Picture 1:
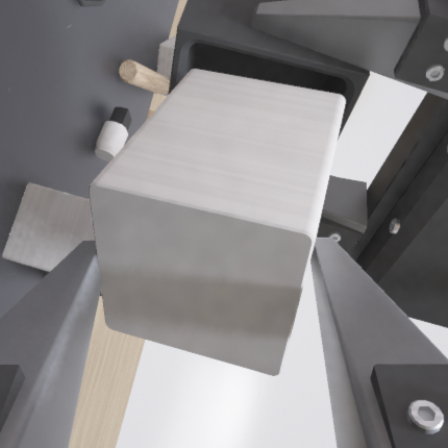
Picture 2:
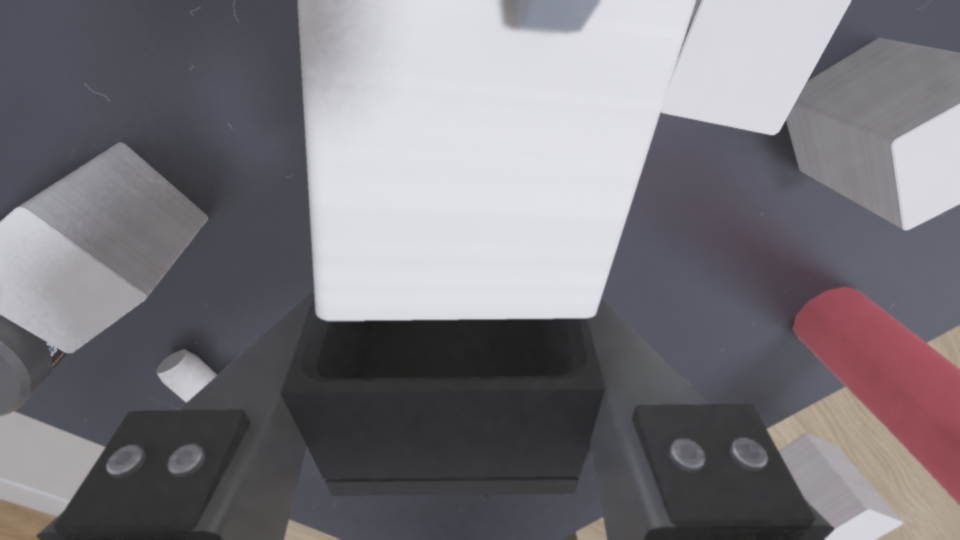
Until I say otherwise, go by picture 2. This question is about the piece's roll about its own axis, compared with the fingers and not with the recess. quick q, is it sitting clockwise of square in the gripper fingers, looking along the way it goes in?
yes
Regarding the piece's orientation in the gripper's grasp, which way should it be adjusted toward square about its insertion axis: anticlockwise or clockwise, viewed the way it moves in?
Anticlockwise
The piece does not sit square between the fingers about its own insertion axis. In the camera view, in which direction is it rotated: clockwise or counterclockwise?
Clockwise
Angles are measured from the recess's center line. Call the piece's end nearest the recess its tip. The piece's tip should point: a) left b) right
b
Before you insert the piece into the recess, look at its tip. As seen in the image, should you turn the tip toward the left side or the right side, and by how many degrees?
The right side, 8.9 degrees
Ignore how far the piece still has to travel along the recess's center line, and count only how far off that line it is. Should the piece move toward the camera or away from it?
away
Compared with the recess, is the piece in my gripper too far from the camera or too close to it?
It's too close to the camera.
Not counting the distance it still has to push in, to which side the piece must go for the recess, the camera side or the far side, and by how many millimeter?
To the far side, 2.5 mm.
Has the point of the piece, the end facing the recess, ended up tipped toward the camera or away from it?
Toward the camera
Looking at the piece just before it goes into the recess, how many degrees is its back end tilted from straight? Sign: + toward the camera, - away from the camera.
-9.8°
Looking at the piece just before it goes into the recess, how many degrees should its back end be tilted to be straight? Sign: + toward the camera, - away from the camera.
+9.8°
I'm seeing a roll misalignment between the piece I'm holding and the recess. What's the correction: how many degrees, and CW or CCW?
9.4° CW
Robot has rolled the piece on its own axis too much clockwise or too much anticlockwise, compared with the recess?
anticlockwise
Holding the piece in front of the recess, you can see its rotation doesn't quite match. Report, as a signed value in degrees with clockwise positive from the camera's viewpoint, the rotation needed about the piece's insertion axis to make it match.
+9.4 degrees
